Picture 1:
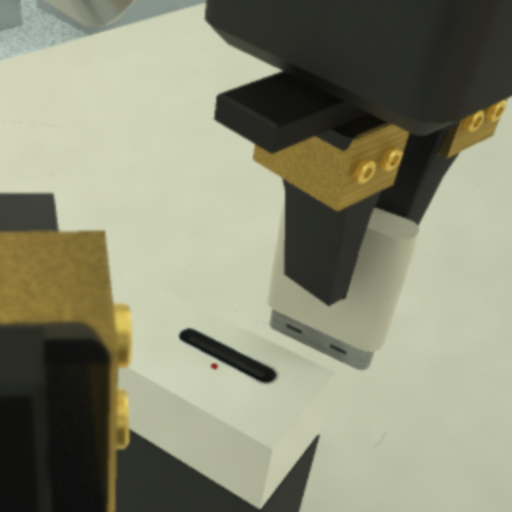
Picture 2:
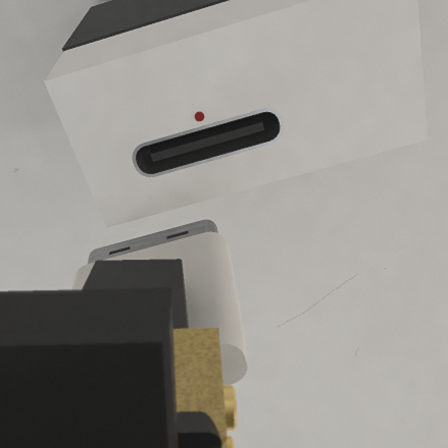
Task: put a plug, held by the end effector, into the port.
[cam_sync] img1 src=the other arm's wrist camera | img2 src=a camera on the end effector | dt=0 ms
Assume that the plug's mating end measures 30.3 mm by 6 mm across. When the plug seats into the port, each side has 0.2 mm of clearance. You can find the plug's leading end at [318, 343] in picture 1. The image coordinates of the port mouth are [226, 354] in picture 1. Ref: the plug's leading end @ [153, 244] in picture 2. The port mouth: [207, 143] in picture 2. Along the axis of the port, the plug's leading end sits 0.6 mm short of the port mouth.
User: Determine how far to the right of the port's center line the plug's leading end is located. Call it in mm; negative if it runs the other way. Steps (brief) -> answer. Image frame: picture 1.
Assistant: Leading end at [318, 343], port at [226, 354]
Gap along the axis ≈ 0.6 mm
Pushed straight in, it lands at [317, 344]
Its miss has a component of 88.5 px to the right
Scale that way ≈ 3.63 px/mm
Offset = 88.5 / 3.63 = 24.4 mm
Answer: +24.4
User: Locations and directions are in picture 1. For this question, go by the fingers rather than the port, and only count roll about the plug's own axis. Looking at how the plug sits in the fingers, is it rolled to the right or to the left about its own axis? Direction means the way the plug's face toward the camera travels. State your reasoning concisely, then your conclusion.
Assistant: Across its leading end, its midline runs from [271, 321] to [368, 367]
Square in the fingers, that would run from [279, 315] to [360, 374]
So it's rolled about 15° to the right
Answer: Right
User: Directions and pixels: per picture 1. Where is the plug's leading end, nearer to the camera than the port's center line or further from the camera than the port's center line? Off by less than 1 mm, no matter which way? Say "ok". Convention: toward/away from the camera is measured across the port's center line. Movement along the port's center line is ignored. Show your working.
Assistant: Picture 1: leading end at [318, 343], port at [226, 354]
Picture 2: leading end at [153, 244], port at [207, 143]
Let g be the gap along the axis, d the offset away from picture 1's camera, and s the offset to the right in picture 1
s ≈ 24.4 mm
In picture 1 it looks 6.6 mm out along the axis: 0.71 g + 0.7 d - 0.06 s = 6.6
In picture 2 it looks -15.8 mm across the axis (right is positive): 0.5 d - 0.87 s = -15.8
Solving: g = 0.7 mm, d = 10.9 mm
Answer: Further
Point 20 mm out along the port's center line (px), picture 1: [232, 301]
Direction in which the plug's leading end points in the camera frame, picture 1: [0.03, 0.75, 0.66]
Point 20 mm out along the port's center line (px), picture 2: [213, 183]
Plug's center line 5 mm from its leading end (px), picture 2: [152, 256]
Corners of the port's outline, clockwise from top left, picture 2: [132, 149], [275, 108], [282, 137], [142, 177]
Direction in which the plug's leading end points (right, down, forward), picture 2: [-0.06, -0.55, 0.84]
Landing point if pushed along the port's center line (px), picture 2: [153, 243]
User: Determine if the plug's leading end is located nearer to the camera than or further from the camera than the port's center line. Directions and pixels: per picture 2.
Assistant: Further
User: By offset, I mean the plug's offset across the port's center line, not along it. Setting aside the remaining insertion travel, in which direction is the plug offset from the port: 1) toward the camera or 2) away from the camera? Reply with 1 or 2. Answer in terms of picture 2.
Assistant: 2
